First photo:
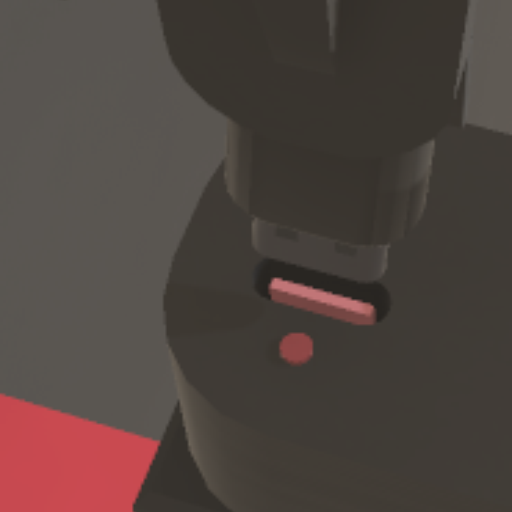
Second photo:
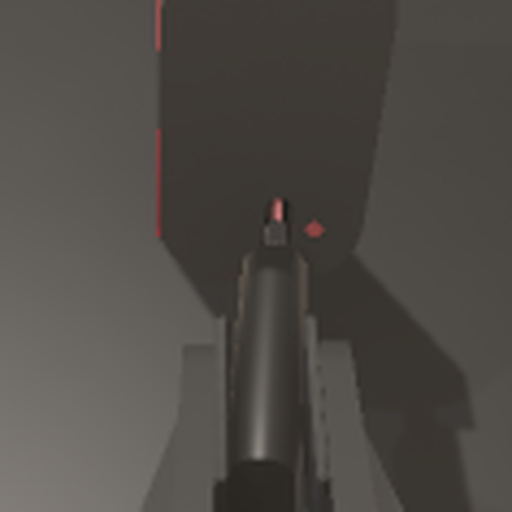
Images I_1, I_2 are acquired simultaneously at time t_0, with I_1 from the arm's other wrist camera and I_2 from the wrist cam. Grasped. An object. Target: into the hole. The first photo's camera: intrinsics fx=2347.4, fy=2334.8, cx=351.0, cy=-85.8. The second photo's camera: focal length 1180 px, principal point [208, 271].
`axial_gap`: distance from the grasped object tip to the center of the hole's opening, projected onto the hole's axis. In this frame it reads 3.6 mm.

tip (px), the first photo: [318, 255]
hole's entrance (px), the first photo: [321, 290]
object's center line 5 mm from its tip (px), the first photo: [323, 208]
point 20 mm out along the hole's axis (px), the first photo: [302, 106]
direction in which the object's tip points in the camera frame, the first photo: [-0.06, 0.66, 0.75]
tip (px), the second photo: [276, 246]
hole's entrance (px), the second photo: [278, 227]
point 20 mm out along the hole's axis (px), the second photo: [283, 345]
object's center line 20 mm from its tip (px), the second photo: [269, 357]
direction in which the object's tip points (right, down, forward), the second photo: [0.08, -0.61, 0.79]
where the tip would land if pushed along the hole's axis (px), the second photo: [275, 227]
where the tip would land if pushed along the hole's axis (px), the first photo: [321, 285]
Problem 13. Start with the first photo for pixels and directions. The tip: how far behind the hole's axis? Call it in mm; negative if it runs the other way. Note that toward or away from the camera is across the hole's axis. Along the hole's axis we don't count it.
0.3
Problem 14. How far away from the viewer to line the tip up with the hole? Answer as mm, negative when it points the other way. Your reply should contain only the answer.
-0.3
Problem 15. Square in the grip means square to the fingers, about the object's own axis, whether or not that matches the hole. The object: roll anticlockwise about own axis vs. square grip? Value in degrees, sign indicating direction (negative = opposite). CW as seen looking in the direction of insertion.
0
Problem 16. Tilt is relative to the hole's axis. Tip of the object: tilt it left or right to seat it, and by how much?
Right by 6°
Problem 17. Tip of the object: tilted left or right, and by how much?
Left by 6°
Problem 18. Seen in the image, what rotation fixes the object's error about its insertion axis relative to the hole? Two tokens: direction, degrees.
clockwise 4
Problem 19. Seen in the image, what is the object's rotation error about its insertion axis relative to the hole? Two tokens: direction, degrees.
anticlockwise 4
